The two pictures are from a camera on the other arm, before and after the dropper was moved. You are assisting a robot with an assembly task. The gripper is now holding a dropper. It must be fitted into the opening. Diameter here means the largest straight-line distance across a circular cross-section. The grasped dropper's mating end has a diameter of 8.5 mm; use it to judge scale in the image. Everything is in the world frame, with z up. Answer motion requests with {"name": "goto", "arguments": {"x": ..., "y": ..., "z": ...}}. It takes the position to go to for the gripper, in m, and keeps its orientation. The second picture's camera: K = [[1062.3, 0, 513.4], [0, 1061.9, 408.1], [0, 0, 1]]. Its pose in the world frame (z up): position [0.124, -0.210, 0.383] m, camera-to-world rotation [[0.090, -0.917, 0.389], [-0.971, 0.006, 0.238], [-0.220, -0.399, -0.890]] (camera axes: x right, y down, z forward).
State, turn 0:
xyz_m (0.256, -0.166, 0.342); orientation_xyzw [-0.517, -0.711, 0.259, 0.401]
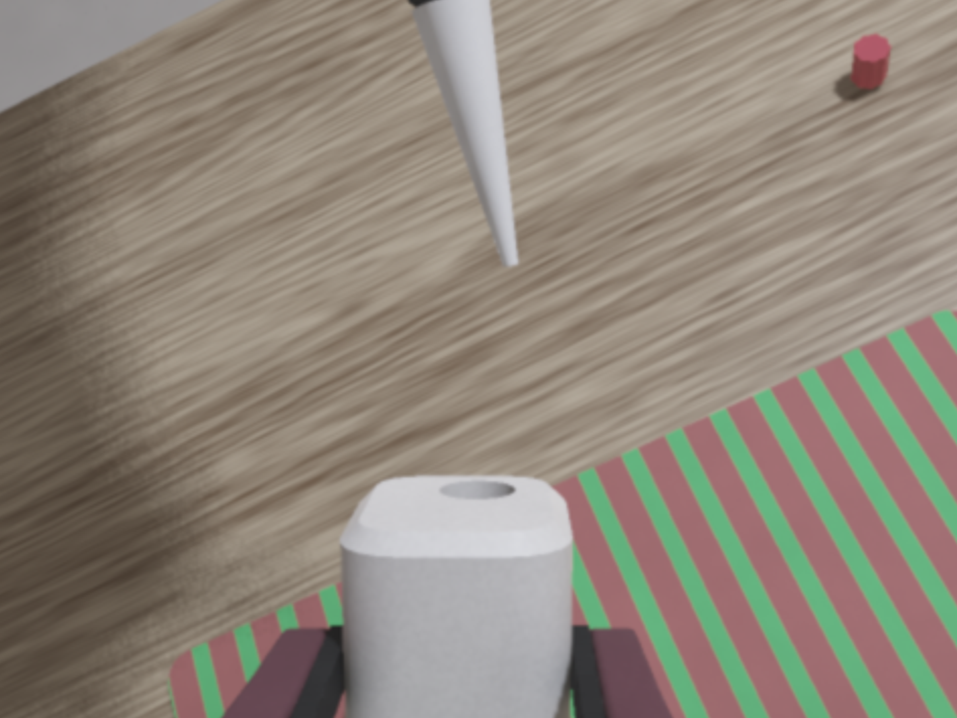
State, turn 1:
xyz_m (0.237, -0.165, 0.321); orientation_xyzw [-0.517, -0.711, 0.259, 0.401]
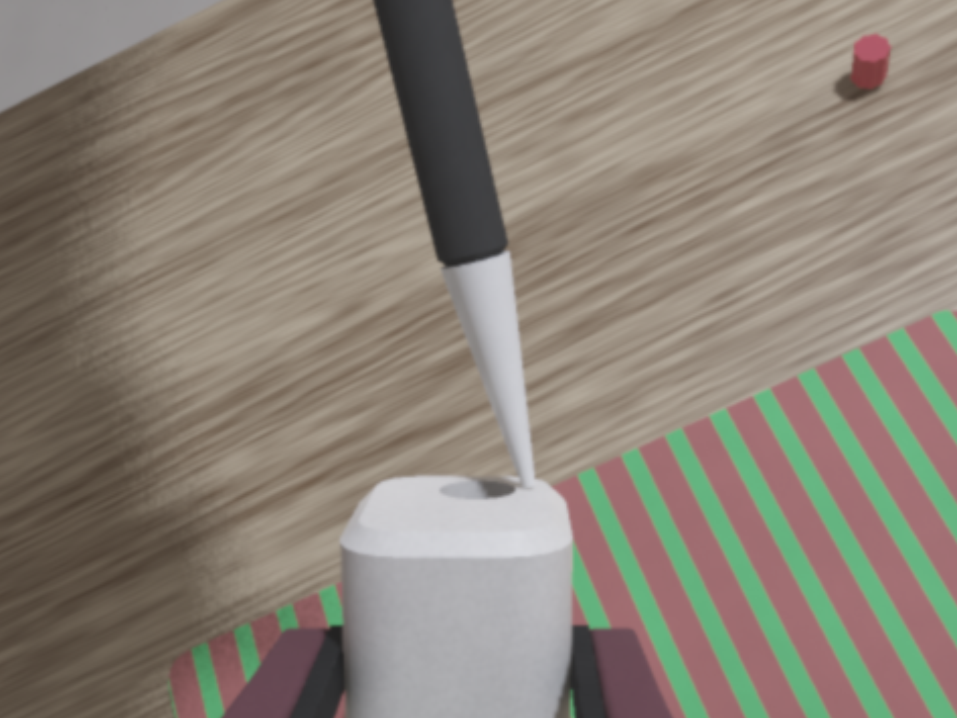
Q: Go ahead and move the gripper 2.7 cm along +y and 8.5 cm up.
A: {"name": "goto", "arguments": {"x": 0.237, "y": -0.138, "z": 0.406}}
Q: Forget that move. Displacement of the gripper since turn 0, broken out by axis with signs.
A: (-0.019, 0.001, -0.021)
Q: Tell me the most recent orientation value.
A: [-0.517, -0.711, 0.259, 0.401]
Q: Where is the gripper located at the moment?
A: (0.237, -0.165, 0.321)
